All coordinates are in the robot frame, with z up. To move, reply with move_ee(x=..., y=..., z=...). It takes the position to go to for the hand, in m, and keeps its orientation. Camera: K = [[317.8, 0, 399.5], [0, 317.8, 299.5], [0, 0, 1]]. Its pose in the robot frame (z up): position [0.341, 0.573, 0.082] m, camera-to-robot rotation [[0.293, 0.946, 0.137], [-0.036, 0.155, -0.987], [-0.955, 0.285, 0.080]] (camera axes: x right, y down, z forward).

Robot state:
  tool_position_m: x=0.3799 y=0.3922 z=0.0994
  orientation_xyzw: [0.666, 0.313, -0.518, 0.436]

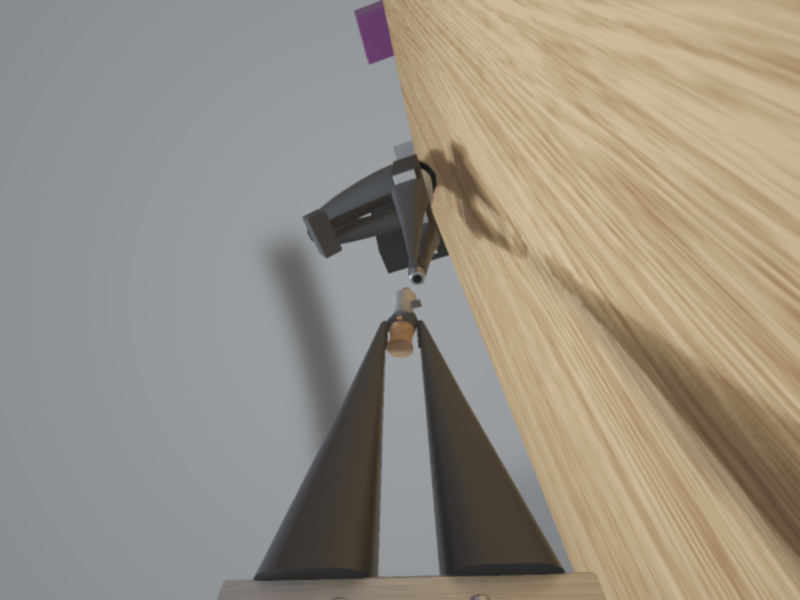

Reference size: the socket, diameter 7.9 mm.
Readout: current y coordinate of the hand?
0.3922 m

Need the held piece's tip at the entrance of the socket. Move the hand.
move_ee(x=0.3769, y=0.3647, z=0.0900)

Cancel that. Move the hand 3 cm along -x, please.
move_ee(x=0.3499, y=0.3922, z=0.0994)
